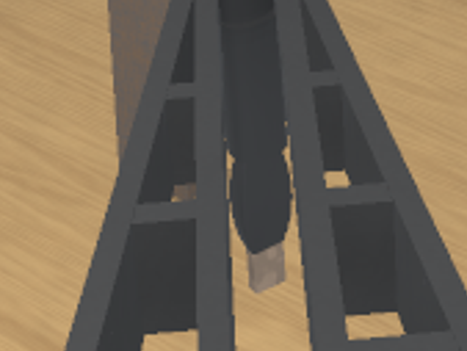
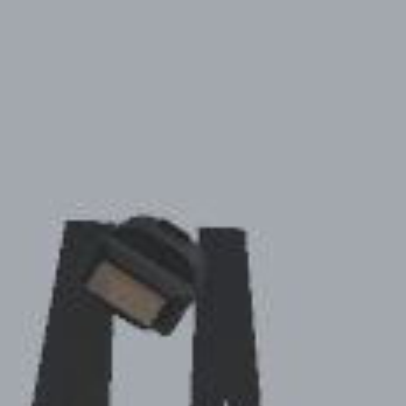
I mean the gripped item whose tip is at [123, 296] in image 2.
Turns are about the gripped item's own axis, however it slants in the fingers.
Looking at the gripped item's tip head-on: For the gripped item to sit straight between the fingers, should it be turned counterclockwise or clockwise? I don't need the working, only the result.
counterclockwise
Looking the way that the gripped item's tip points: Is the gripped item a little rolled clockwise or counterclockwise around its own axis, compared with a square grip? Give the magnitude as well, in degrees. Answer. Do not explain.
counterclockwise, 29.3°
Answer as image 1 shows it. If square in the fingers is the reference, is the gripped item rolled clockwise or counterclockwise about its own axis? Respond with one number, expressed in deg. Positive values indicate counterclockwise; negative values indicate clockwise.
+29.3
